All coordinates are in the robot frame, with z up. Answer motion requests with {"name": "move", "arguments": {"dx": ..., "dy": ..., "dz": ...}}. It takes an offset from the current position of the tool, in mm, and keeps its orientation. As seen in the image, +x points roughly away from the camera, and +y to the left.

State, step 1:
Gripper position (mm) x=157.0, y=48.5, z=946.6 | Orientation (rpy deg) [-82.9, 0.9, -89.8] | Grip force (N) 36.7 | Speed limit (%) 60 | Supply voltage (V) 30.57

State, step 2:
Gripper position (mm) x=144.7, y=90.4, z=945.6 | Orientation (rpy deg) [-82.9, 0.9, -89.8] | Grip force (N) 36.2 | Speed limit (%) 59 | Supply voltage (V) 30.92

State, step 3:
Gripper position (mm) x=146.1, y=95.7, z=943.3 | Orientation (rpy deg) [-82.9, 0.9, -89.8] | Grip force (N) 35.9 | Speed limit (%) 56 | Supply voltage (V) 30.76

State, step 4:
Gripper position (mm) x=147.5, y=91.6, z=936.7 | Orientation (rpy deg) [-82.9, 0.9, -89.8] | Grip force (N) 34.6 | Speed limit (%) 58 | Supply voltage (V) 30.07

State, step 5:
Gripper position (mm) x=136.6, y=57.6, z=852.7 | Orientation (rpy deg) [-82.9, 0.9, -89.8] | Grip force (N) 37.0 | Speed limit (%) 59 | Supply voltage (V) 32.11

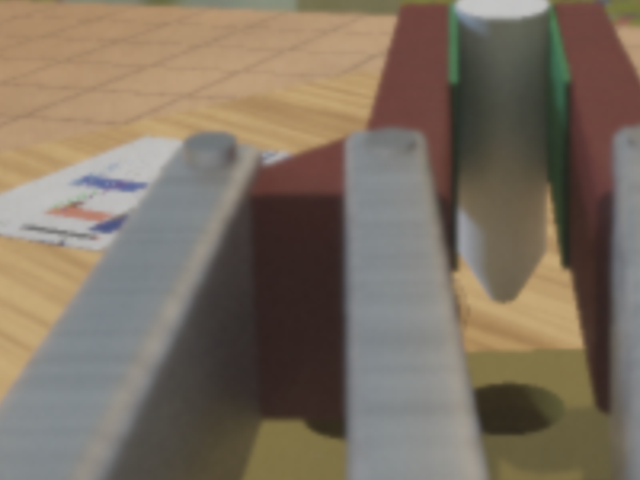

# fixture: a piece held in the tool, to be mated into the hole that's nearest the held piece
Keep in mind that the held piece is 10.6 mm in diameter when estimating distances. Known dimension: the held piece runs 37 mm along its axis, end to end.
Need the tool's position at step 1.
x=157.0, y=48.5, z=946.6

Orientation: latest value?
[-82.9, 0.9, -89.8]

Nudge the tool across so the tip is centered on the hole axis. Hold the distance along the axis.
{"name": "move", "arguments": {"dx": -4.7, "dy": -0.2, "dz": 0.0}}

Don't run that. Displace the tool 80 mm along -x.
{"name": "move", "arguments": {"dx": -80.0, "dy": 0.0, "dz": 0.0}}
